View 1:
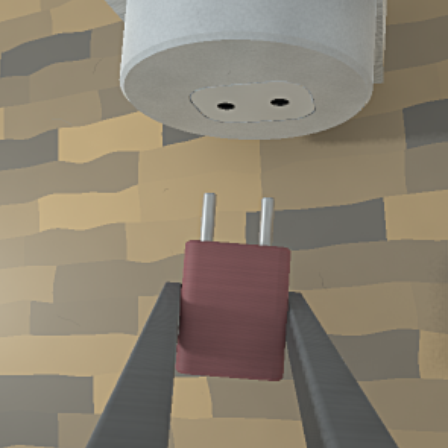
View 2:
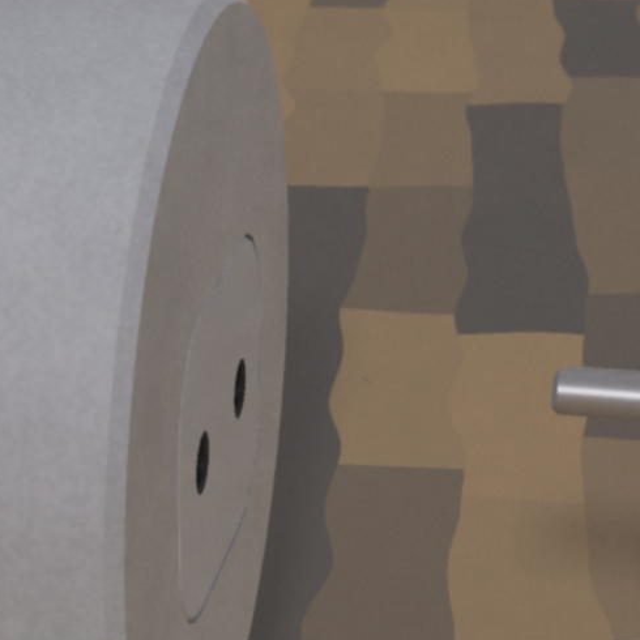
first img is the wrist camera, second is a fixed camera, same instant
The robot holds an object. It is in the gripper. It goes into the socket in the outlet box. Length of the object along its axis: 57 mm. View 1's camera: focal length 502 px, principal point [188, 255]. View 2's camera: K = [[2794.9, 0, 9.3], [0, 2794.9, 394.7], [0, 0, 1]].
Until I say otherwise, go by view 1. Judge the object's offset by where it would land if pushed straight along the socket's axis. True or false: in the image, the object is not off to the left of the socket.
False
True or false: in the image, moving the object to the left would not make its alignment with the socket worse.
False
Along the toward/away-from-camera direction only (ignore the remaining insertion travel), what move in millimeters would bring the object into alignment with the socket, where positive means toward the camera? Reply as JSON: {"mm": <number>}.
{"mm": -6.7}
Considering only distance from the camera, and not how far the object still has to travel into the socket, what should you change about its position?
Move it farther from the camera
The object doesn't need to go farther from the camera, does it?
Yes, it does.
